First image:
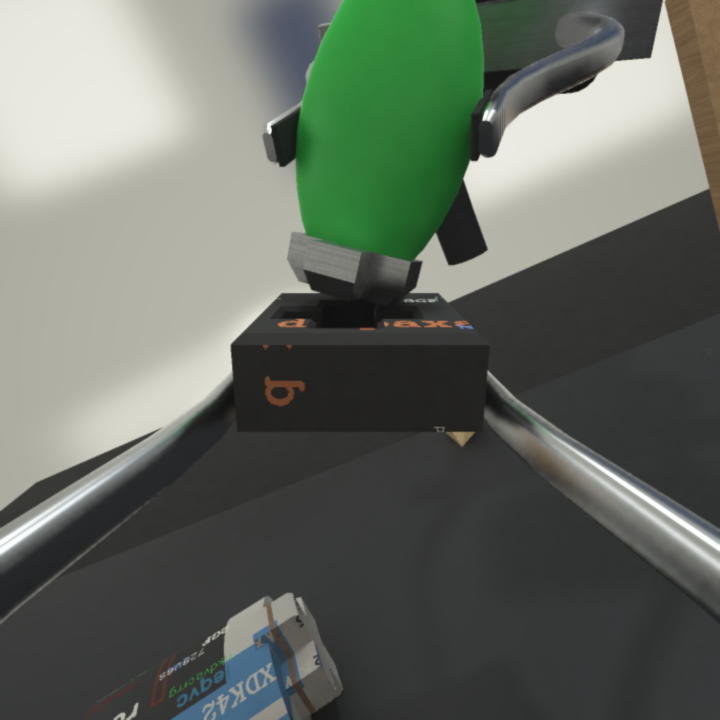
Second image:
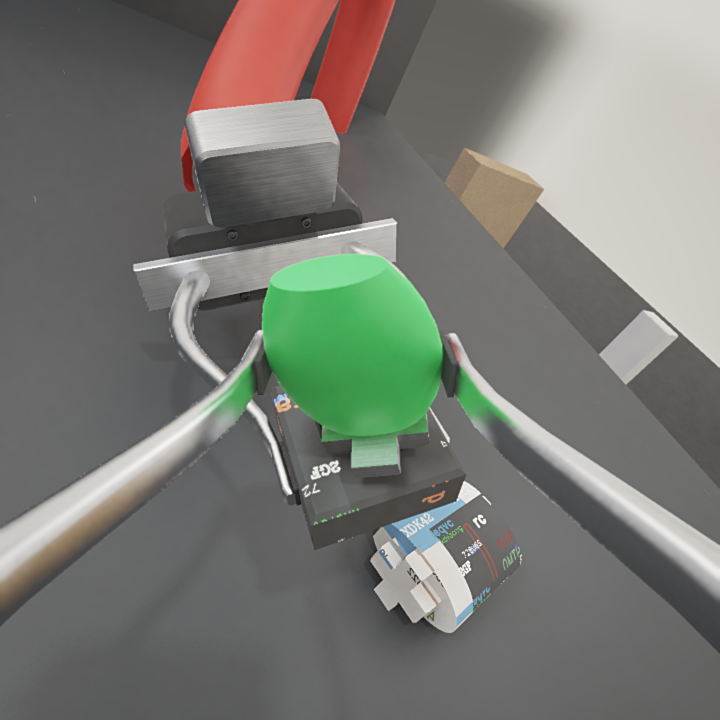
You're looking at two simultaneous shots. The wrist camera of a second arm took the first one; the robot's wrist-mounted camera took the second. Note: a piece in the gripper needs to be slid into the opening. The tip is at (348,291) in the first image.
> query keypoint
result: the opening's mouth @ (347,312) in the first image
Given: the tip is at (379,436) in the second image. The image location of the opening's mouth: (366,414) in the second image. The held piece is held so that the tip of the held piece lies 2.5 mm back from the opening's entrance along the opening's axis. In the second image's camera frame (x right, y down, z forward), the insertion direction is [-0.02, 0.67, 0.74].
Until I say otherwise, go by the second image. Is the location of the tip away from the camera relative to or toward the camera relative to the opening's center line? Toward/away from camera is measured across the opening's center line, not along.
Toward
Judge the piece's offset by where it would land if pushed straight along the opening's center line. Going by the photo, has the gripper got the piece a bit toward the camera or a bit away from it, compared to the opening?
A bit toward the camera, 8.9 mm.
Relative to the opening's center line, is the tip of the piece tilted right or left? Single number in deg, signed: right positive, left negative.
11.4
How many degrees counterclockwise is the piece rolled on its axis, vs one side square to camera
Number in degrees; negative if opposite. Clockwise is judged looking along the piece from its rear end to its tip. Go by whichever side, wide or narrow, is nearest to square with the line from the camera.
-13.8
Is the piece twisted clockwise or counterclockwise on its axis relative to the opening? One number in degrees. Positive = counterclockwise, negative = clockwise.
-20.1
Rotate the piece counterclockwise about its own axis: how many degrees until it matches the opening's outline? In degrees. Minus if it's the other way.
20.1
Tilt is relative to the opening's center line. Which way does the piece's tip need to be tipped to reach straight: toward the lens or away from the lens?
Toward the lens, by 5.0°.
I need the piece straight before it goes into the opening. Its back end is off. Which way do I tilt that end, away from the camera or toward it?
Away from the camera.
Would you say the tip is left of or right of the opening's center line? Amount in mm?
4.1 mm right
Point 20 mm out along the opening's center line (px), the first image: (347,206)
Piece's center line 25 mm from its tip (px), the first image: (374,171)
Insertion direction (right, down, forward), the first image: [0.00, 0.96, 0.29]
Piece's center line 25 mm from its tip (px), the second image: (362,383)
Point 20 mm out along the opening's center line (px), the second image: (368,367)
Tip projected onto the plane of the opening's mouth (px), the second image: (379,441)
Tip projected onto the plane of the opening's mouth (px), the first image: (348,303)
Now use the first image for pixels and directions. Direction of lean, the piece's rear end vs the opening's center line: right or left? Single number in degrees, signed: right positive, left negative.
12.4
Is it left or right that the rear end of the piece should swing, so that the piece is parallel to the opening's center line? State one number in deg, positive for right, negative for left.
-12.4
